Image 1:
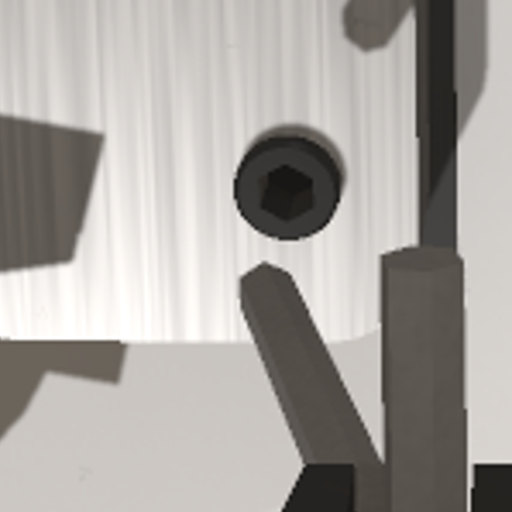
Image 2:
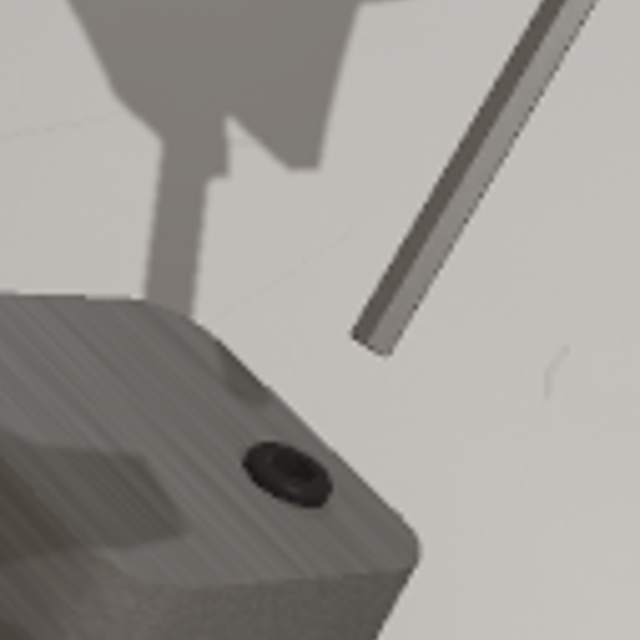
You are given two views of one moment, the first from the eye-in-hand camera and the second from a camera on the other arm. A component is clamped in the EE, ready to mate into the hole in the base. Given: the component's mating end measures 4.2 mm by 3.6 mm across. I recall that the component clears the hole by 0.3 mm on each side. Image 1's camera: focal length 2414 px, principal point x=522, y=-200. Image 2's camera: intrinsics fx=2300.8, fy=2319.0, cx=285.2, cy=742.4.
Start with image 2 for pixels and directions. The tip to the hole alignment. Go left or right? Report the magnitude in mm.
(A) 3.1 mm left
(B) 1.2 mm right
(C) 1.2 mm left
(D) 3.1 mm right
C

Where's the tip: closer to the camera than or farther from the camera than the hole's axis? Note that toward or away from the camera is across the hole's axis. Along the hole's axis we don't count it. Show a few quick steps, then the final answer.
Image 2: tip at x=368, y=347, hole at x=292, y=466
Image 1: tip at x=264, y=288, hole at x=286, y=193
Let g be the gap along the axis, d the offset away from image 2's camera, and s the offset to the right in image 2
s ≈ 1.2 mm
In image 2 it looks 11.6 mm out along the axis: 0.91 g + 0.42 d = 11.6
In image 1 it looks 6.7 mm out along the axis: 0.41 g - 0.73 d + 0.54 s = 6.7
Solving: g = 13.2 mm, d = -0.9 mm
So: Closer

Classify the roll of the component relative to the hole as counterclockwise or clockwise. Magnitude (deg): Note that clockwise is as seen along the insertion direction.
0°

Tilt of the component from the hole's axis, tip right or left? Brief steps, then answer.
Tip at x=368, y=347
20 mm back along its center line: x=494, y=130
If it were straight, that would be at x=476, y=131
The difference has a component of 15.9 px right
At about 12.54 px/mm, that's 15.9 / 12.54 = 1.3 mm
Its tail end leans asin(1.3 / 20) = 4° that way, so its tip points left
So: Left

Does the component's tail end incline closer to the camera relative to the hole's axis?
No

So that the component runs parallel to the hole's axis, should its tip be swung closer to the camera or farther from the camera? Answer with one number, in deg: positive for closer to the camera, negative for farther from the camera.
-17
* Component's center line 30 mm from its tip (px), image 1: x=336, y=450
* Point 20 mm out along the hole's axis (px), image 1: x=250, y=313
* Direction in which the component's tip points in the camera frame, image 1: [-0.24, -0.12, 0.96]
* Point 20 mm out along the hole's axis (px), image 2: x=392, y=265
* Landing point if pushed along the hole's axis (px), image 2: x=303, y=476
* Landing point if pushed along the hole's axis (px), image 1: x=287, y=211
